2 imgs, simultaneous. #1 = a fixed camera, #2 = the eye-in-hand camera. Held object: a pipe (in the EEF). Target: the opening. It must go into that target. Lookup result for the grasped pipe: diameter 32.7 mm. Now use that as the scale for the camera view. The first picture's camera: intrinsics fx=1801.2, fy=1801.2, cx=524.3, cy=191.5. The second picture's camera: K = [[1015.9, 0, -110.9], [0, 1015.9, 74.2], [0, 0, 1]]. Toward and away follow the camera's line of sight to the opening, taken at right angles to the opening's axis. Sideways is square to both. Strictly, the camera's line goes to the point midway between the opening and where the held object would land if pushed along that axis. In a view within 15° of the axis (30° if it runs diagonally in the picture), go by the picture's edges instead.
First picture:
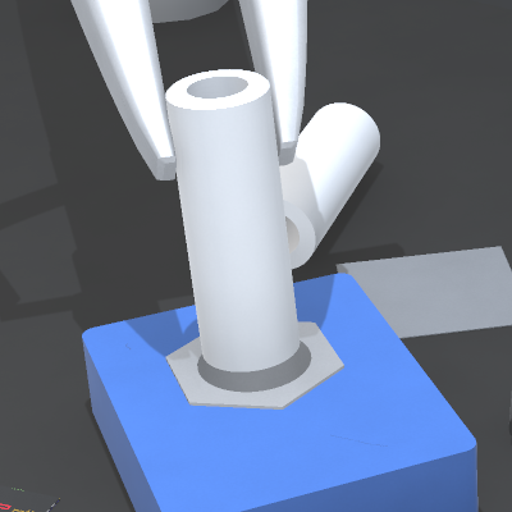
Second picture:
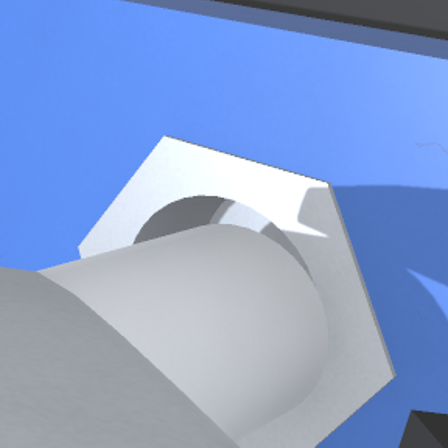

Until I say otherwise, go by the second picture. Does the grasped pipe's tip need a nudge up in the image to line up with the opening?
Yes
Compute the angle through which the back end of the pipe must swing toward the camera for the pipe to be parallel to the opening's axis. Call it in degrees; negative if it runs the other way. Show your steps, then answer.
Tip at (231, 320)
20 mm back along its center line: (169, 346)
If it were straight, that would be at (163, 346)
The difference has a component of 5.5 px toward the camera
At about 5.16 px/mm, that's 5.5 / 5.16 = 1.1 mm
Its back end leans asin(1.1 / 20) = 3° that way, so its tip points away from the camera
So: -3
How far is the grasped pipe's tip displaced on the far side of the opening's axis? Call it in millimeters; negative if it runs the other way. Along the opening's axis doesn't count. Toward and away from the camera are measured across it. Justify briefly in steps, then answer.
The second picture: tip at (231, 320), opening at (215, 304)
The first picture: tip at (251, 347), opening at (254, 360)
Let g be the gap along the axis, d the offset away from the second picture's camera, and s the offset downward in the second picture
s ≈ 3.4 mm
In the second picture it looks -1.3 mm out along the axis: 0.56 g + 0.83 d - 0.01 s = -1.3
In the first picture it looks 4.7 mm out along the axis: 0.85 g - 0.31 d + 0.42 s = 4.7
Solving: g = 2.6 mm, d = -3.3 mm
So: -3.3
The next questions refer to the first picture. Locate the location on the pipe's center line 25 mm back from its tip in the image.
(242, 281)
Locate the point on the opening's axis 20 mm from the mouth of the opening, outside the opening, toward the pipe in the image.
(250, 309)
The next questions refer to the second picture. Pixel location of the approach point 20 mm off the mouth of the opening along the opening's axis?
(148, 328)
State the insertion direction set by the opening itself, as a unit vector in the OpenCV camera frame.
[0.75, -0.05, 0.66]
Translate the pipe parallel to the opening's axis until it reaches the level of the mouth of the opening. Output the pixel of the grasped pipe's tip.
(239, 317)
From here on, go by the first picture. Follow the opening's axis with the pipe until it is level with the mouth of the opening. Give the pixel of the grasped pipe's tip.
(251, 353)
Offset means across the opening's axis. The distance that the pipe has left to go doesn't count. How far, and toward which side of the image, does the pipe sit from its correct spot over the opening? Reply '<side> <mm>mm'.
left 0.6mm
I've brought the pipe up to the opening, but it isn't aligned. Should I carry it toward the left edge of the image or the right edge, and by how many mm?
The right edge, 0.6 mm
